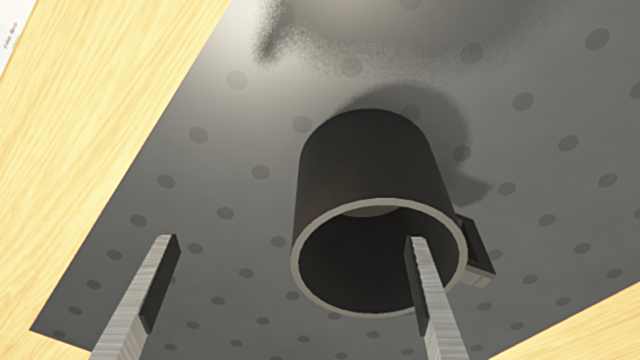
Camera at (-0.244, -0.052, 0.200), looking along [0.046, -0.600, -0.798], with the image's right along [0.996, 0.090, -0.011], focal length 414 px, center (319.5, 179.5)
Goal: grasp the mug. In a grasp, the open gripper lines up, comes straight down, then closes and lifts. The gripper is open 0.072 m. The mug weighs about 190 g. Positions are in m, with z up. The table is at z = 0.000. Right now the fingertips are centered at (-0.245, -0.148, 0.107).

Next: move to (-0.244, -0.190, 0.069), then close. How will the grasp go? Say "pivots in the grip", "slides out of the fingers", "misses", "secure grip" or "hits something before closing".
secure grip
